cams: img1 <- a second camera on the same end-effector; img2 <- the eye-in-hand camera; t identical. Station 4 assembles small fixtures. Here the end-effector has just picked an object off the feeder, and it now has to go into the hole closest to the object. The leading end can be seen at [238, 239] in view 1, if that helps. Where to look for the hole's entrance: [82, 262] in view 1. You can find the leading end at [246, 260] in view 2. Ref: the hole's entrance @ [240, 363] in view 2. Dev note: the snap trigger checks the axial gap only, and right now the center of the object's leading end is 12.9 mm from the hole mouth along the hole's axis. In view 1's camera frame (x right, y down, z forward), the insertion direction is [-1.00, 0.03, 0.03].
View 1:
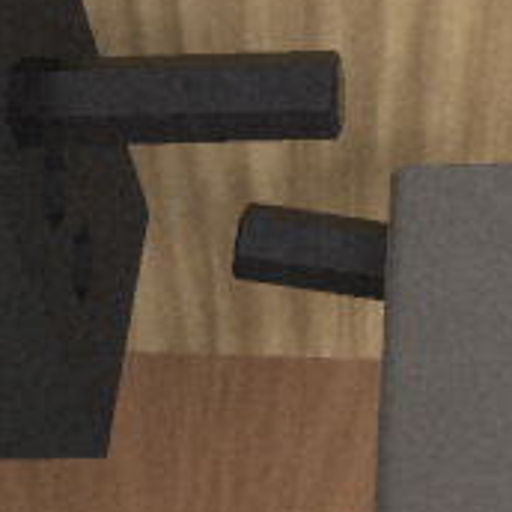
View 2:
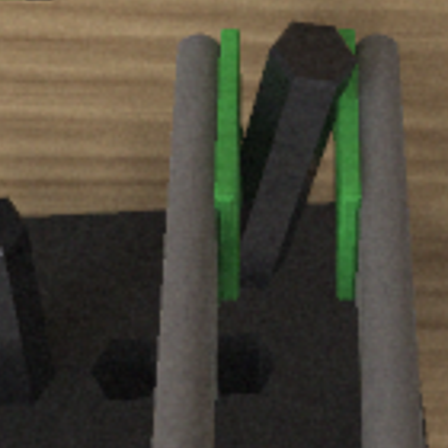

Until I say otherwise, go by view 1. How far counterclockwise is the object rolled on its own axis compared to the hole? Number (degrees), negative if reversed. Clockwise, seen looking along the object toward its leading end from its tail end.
-3
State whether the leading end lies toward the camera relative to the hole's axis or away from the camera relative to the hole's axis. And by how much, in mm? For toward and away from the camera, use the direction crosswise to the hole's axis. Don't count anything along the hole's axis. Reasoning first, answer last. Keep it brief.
View 1: leading end at [238, 239], hole at [82, 262]
View 2: leading end at [246, 260], hole at [240, 363]
Let g be the gap along the axis, d the offset away from view 1's camera, and s the offset downward in view 1
s ≈ -1.7 mm
In view 1 it looks 13.1 mm out along the axis: 0.96 g + 0.27 d = 13.1
In view 2 it looks 1.0 mm across the axis (right is positive): 0.81 d + 0.58 s = 1.0
Solving: g = 13.0 mm, d = 2.5 mm
Answer: 2.5 mm away
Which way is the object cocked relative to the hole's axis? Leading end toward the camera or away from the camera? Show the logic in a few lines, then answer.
If it were straight, the object would be seen about 80° from end-on
It's seen about 85° from end-on
Its tail end leans 85 - 80 = 5° away from the camera, so its leading end points toward the camera
Answer: Toward
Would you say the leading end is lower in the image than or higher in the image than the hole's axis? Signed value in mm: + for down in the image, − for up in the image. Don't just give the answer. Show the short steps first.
Leading end at [238, 239], hole at [82, 262]
Gap along the axis ≈ 12.9 mm
Pushed straight in, it lands at [90, 242]
Its miss has a component of 19.5 px up in the image
Scale that way ≈ 11.71 px/mm
Offset = 19.5 / 11.71 = 1.7 mm
Answer: -1.7
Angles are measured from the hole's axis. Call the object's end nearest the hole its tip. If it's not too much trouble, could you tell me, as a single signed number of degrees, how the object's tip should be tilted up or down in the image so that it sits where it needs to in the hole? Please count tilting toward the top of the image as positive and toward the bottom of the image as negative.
-10°
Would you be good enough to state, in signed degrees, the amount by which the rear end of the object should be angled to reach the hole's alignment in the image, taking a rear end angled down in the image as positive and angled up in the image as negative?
-10°
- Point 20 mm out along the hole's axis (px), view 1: [316, 257]
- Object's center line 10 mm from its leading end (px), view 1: [352, 256]
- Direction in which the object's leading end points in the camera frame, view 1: [-0.99, -0.15, -0.03]
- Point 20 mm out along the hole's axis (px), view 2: [235, 241]
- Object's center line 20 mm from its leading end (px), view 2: [285, 139]
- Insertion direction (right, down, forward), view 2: [0.00, 0.72, 0.69]
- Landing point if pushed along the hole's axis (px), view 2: [249, 336]
